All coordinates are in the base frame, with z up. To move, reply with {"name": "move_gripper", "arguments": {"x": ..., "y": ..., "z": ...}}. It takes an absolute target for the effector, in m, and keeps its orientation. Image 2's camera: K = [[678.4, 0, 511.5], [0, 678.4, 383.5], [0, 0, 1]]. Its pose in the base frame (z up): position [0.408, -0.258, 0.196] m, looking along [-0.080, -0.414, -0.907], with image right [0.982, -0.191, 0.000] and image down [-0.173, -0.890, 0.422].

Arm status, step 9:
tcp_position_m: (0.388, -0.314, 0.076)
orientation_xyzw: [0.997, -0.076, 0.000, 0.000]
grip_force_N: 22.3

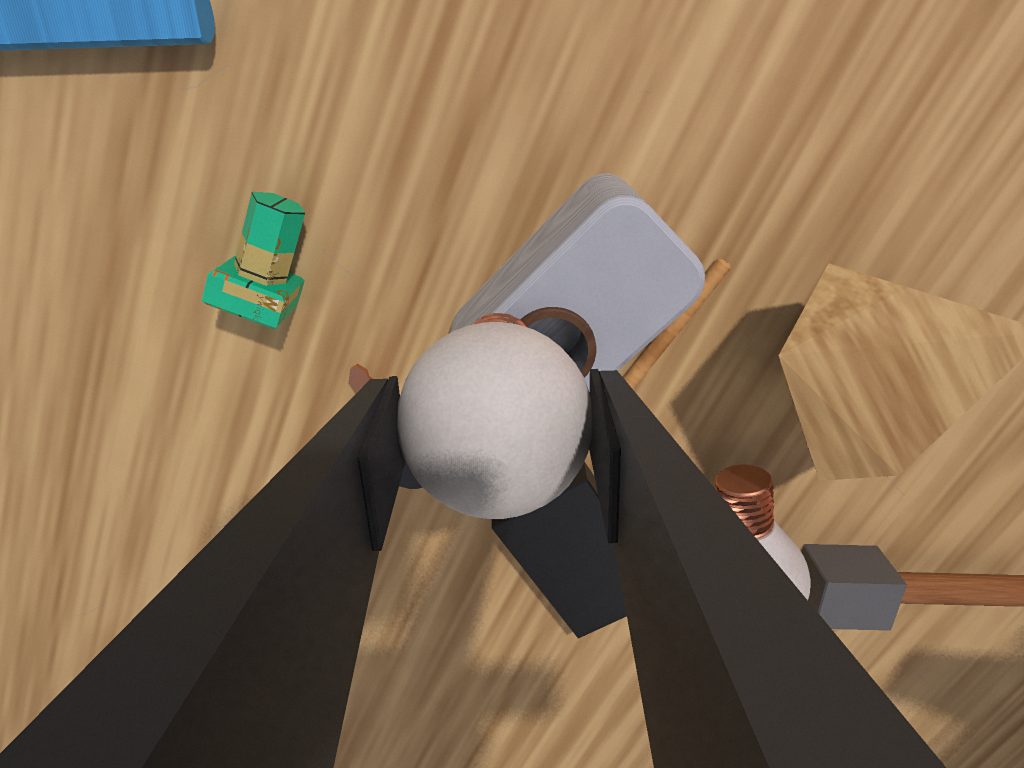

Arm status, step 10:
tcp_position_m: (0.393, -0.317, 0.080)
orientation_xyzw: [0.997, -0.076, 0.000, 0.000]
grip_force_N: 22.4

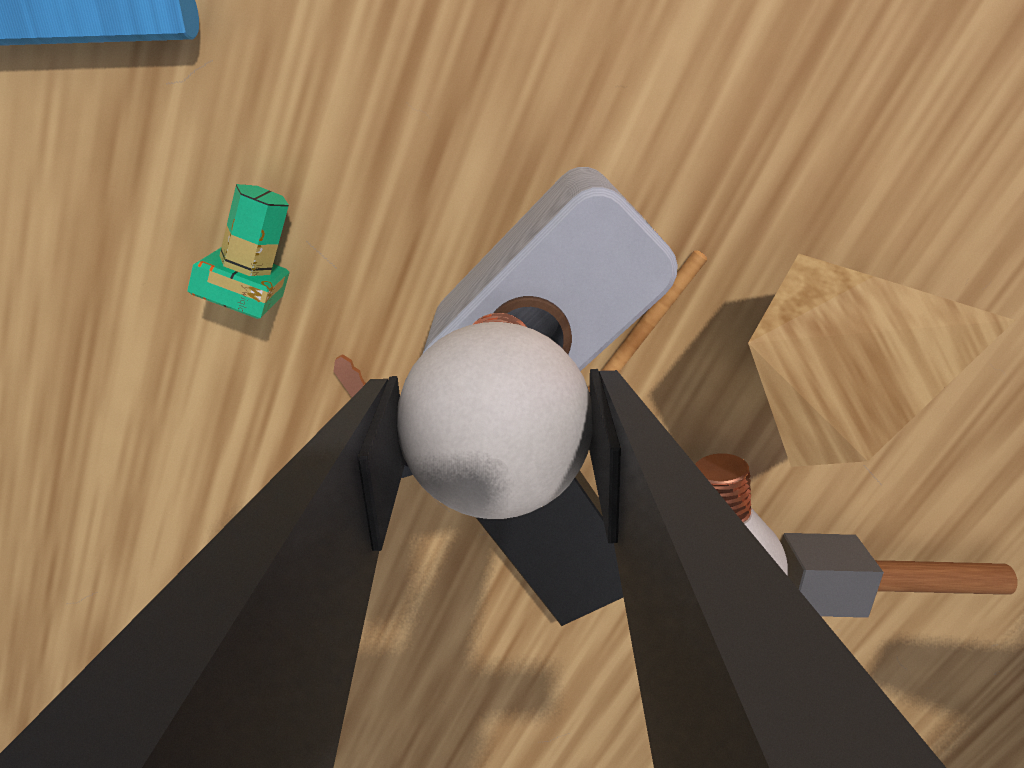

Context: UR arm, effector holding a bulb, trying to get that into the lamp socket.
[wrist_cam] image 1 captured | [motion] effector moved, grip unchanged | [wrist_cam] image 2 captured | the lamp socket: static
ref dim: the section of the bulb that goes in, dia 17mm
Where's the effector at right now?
(0.393, -0.317, 0.080)

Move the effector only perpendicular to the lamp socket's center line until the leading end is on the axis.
{"name": "move_gripper", "arguments": {"x": 0.400, "y": -0.319, "z": 0.080}}

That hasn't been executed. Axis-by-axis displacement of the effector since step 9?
(0.005, -0.003, 0.004)
